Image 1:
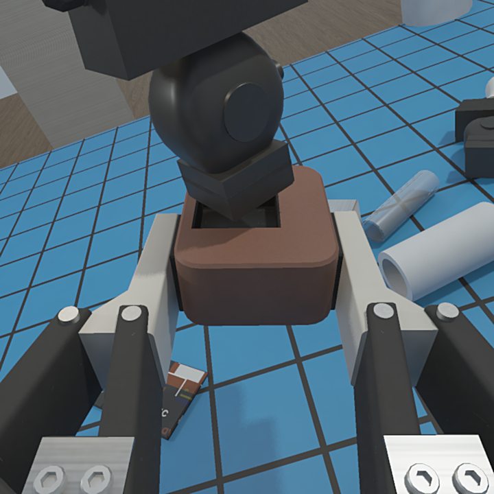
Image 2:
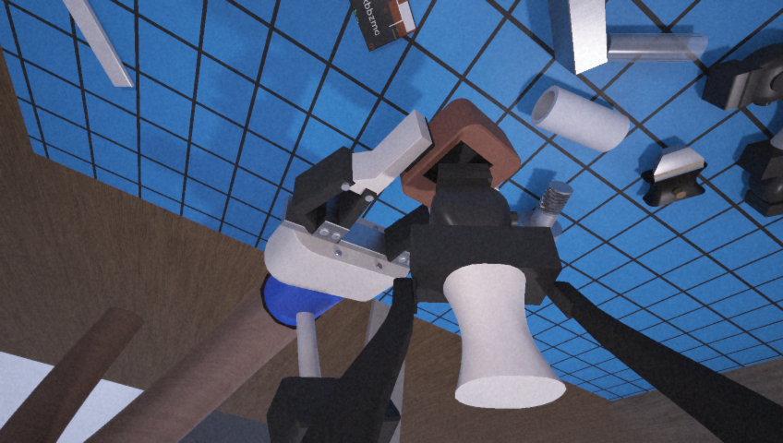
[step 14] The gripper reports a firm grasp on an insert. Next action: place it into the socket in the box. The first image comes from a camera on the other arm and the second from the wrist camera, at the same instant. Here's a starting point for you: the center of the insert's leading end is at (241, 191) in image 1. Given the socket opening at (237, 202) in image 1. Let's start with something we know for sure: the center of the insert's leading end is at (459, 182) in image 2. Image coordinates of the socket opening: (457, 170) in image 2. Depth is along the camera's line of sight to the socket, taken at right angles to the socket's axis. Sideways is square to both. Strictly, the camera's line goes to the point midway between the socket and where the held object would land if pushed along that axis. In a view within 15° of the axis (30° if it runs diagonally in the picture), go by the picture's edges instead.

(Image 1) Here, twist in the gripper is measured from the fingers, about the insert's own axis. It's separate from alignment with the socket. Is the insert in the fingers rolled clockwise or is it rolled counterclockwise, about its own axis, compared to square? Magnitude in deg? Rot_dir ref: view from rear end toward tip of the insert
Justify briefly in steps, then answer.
Across its tip, its midline runs from (212, 209) to (268, 174)
Square in the fingers, that would run from (212, 209) to (268, 174)
So it's rolled about 0°
Answer: 0°
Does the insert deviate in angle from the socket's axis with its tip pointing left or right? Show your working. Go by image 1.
Tip at (241, 191)
30 mm back along its center line: (214, 91)
If it were straight, that would be at (237, 89)
The difference has a component of 23.5 px left
At about 3.97 px/mm, that's 23.5 / 3.97 = 5.9 mm
Its rear end leans asin(5.9 / 30) = 11° that way, so its tip points right
Answer: right
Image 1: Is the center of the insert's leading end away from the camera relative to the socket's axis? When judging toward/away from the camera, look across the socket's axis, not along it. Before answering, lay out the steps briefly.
Image 1: tip at (241, 191), socket at (237, 202)
Image 2: tip at (459, 182), socket at (457, 170)
Let g be the gap along the axis, d the offset away from image 1's camera, and s the offset to the right in image 1
s ≈ 1.3 mm
In image 1 it looks 3.4 mm out along the axis: 0.83 g + 0.56 d = 3.4
In image 2 it looks -1.5 mm across the axis (right is positive): 0.88 d + 0.47 s = -1.5
Solving: g = 5.7 mm, d = -2.4 mm
Answer: no
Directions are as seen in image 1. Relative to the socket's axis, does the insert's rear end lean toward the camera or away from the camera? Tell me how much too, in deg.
2° away
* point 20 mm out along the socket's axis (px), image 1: (234, 142)
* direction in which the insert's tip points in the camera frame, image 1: [0.22, 0.77, 0.60]
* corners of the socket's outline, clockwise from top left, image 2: (424, 175), (460, 141), (491, 165), (455, 194)
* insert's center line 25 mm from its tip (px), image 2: (466, 215)
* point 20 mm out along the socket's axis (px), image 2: (468, 199)
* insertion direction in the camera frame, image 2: [-0.11, -0.77, 0.63]
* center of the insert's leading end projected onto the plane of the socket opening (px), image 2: (456, 174)
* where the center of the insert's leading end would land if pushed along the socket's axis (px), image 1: (241, 207)
